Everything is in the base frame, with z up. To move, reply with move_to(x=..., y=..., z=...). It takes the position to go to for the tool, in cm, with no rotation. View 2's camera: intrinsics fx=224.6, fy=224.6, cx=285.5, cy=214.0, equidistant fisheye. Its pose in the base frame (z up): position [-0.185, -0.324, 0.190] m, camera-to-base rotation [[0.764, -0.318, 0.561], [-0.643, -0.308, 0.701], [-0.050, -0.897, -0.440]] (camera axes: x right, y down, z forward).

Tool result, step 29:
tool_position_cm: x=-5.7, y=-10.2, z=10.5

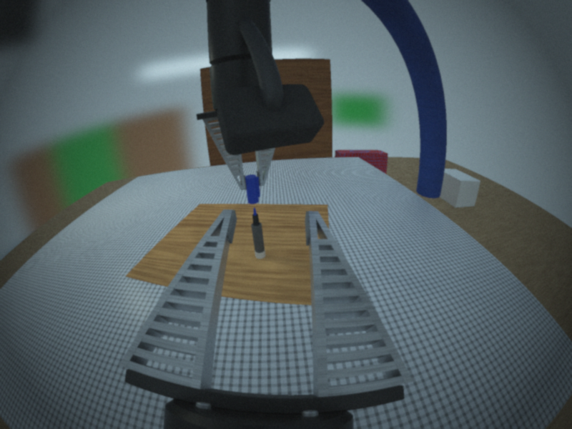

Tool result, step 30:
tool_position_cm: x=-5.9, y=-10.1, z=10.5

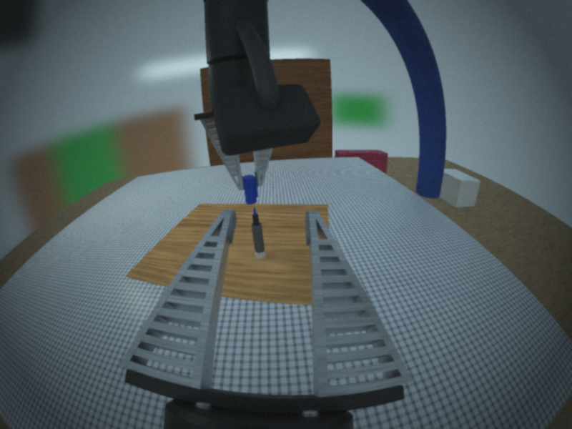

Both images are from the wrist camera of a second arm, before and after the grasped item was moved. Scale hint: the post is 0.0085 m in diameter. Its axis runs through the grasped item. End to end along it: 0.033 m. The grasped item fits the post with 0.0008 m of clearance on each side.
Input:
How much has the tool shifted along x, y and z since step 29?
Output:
x=-0.2, y=0.1, z=0.0
